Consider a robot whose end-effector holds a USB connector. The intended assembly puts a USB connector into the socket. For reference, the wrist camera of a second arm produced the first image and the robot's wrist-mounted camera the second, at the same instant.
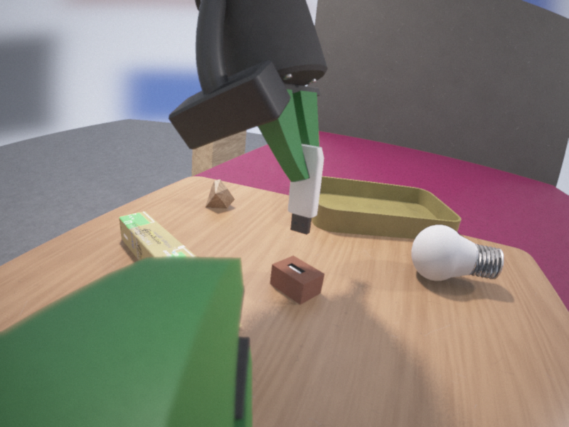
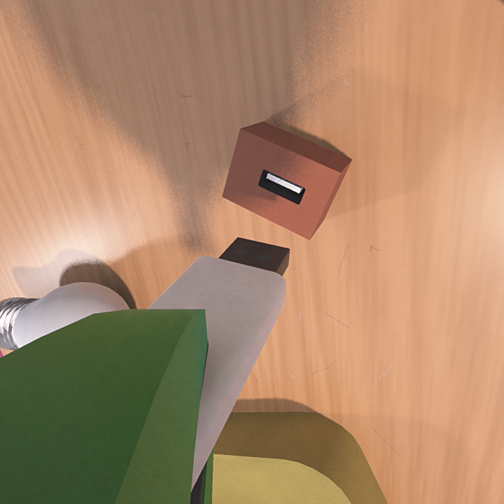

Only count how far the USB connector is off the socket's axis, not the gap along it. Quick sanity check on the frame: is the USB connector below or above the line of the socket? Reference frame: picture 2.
Below
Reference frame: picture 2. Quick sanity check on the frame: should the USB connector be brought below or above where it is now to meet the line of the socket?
Above
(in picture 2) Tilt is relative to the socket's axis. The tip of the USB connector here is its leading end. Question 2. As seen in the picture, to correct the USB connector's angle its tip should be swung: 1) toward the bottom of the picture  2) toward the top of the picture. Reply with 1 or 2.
1
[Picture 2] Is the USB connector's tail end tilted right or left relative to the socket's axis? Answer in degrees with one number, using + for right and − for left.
3
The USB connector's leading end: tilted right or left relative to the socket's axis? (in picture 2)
left
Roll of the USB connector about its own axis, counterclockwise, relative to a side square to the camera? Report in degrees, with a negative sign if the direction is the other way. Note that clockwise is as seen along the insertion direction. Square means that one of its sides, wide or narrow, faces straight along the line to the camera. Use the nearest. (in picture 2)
28
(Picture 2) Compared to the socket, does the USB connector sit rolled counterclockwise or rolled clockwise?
counterclockwise
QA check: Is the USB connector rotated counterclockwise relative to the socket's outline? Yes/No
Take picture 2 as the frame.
Yes
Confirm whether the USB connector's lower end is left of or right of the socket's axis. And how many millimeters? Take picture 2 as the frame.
right, 4.0 mm
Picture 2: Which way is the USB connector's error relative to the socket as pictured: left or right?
Right
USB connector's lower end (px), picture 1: x=299, y=231
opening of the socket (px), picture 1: x=296, y=268
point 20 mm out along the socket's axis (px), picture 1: x=300, y=240
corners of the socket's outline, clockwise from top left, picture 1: x=286, y=265, x=291, y=262, x=305, y=271, x=300, y=273
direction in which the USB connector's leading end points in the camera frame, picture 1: [-0.09, 0.95, 0.31]
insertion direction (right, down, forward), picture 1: [-0.11, 0.92, 0.37]
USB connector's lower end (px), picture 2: x=262, y=251
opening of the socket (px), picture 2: x=281, y=187
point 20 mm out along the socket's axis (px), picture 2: x=248, y=212
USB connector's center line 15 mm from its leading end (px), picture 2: x=234, y=290
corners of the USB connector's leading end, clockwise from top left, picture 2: x=237, y=236, x=290, y=248, x=288, y=266, x=237, y=253
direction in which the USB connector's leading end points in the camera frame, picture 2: [0.37, -0.47, 0.80]
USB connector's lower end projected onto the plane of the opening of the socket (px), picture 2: x=294, y=216
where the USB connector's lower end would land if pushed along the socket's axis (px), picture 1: x=295, y=261
